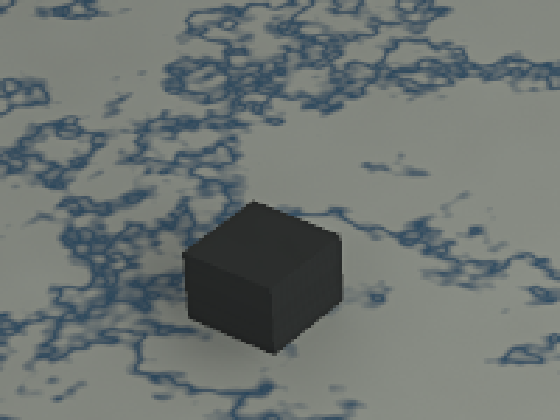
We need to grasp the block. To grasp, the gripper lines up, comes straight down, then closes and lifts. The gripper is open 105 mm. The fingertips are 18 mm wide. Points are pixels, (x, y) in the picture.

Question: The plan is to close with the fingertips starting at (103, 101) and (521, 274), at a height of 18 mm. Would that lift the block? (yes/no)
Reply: no
